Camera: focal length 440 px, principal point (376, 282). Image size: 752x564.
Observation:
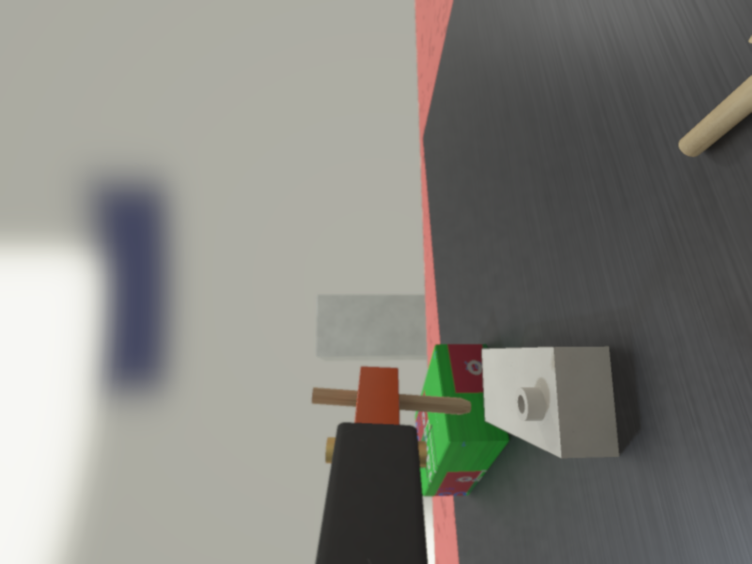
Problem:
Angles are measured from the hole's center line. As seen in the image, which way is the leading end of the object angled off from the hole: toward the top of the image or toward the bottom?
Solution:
bottom

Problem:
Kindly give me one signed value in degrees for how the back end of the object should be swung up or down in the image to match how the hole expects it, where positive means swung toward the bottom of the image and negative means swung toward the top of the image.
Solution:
+5°

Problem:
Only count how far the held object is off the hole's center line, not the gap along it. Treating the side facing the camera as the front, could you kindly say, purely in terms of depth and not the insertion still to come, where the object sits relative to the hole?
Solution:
Behind it

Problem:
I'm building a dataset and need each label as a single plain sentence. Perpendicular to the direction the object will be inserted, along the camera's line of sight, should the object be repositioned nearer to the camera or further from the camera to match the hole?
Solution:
It should be repositioned nearer to the camera.

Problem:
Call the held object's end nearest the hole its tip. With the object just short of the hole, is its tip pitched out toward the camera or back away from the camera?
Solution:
Back away from the camera
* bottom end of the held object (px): (469, 406)
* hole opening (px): (521, 404)
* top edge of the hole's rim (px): (520, 394)
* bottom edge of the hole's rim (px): (522, 413)
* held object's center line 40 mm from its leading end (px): (333, 396)
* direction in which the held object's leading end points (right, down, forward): [0.99, 0.09, 0.08]
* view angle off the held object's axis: 73°
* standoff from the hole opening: 15.0 mm
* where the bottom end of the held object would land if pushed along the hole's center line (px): (519, 406)
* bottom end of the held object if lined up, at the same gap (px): (470, 405)
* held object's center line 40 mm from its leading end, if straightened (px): (332, 409)
